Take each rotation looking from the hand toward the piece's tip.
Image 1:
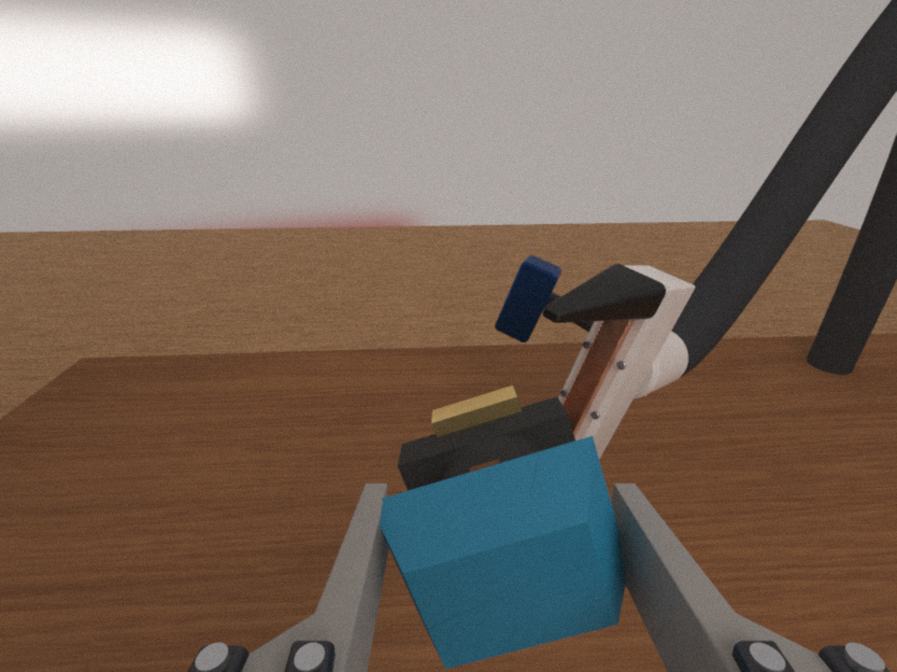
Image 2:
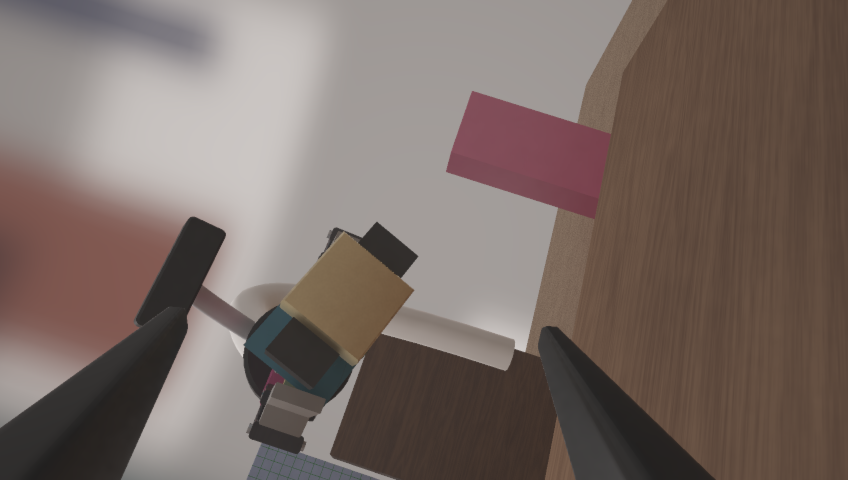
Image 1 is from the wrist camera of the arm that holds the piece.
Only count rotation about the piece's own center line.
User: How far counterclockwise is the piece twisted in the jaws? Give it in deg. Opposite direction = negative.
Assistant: 19
